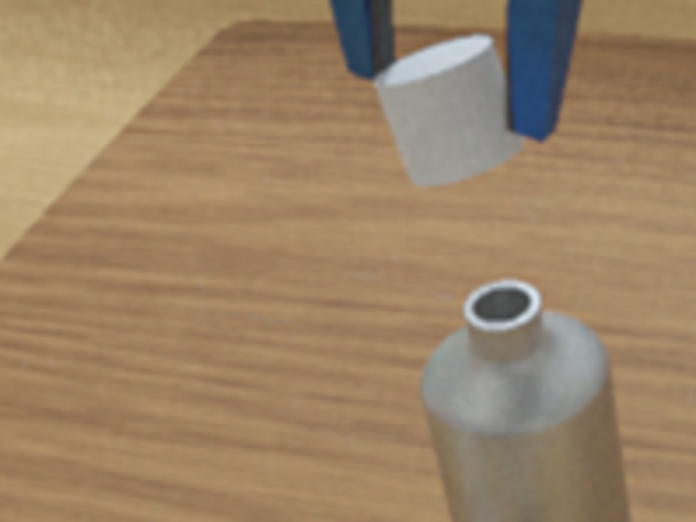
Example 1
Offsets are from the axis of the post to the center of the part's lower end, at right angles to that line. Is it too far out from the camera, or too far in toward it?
Too far out from the camera, 1.9 mm.
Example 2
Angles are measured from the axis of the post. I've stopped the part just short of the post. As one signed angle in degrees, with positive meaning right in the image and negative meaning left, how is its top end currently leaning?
-9.3°
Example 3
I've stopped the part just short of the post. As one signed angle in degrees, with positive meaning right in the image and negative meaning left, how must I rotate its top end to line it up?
9.3°
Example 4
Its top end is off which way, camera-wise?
Away from the camera.
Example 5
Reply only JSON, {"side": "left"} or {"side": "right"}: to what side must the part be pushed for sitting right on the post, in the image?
{"side": "right"}
